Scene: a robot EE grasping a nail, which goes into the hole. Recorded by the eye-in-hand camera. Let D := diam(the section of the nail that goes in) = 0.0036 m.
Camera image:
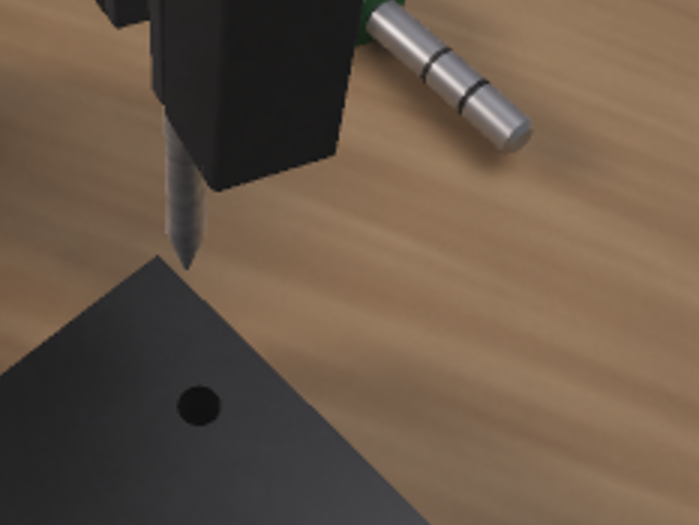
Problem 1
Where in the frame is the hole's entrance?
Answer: (199, 405)
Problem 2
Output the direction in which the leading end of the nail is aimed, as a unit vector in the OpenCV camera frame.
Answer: [0.00, 0.53, 0.85]
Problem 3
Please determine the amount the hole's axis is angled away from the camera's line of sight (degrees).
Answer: 23.9°
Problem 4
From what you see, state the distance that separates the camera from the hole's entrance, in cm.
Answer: 12.6 cm
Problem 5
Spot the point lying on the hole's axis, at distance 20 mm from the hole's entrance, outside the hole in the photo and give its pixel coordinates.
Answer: (196, 316)
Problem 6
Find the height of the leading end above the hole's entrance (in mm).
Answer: 17 mm
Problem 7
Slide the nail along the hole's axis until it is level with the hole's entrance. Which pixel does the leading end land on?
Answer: (190, 348)
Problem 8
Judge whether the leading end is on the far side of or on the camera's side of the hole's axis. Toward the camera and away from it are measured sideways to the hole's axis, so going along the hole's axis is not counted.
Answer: Far side
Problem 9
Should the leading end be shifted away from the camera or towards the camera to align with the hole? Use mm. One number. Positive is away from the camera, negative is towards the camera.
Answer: -7
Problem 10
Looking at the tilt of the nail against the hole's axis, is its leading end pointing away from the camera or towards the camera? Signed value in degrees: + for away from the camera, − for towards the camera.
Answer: -7.9
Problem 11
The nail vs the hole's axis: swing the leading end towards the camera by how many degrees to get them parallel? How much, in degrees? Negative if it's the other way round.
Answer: -7.9
